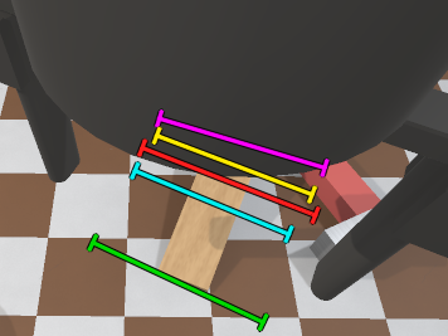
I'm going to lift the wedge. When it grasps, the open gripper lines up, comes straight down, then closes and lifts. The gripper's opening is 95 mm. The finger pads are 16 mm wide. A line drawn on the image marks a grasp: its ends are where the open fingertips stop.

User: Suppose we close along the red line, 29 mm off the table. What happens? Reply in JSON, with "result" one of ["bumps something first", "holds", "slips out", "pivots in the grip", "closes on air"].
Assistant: {"result": "closes on air"}
